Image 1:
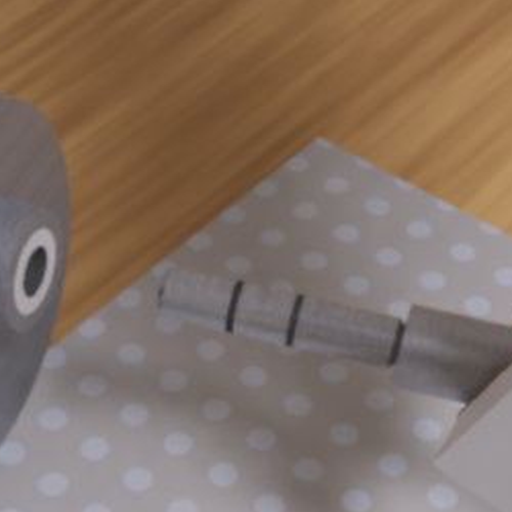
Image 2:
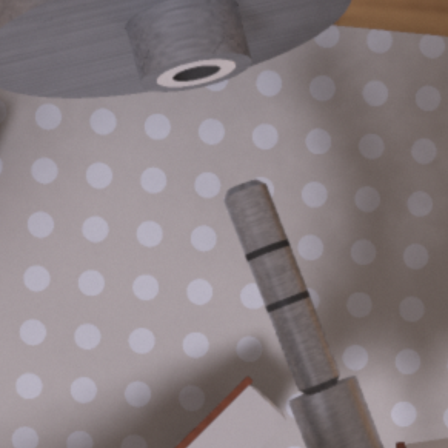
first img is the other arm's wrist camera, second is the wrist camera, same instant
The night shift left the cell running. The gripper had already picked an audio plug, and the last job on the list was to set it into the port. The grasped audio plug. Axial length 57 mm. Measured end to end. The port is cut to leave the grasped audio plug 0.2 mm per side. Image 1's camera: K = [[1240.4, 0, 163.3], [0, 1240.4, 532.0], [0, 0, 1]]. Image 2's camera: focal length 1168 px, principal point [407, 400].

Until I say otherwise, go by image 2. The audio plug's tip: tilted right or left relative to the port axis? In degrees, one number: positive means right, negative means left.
-7
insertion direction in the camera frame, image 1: [-0.92, -0.32, 0.25]
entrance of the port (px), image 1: [35, 271]
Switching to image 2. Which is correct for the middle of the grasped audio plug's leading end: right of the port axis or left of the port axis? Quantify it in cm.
right, 0.23 cm
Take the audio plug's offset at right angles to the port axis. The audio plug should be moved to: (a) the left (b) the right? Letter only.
a
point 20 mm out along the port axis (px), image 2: [232, 215]
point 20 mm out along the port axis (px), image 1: [180, 314]
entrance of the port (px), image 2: [196, 73]
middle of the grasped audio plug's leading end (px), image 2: [242, 185]
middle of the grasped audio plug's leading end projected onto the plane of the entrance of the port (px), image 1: [42, 254]
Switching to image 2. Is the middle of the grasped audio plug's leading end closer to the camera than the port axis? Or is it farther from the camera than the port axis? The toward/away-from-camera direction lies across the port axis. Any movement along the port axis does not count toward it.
closer
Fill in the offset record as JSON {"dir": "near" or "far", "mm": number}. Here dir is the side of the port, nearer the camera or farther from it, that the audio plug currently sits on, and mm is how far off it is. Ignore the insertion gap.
{"dir": "near", "mm": 0.9}
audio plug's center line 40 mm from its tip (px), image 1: [483, 364]
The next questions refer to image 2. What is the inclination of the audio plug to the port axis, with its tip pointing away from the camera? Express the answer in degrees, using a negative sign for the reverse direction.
-3
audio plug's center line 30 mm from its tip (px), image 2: [322, 388]
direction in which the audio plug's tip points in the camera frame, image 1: [-0.96, -0.25, 0.13]
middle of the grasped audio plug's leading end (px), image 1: [161, 289]
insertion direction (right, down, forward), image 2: [-0.24, -0.97, -0.04]
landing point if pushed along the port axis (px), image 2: [212, 67]
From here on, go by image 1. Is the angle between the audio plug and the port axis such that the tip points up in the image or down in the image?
down
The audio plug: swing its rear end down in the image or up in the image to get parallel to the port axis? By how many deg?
down, 3°
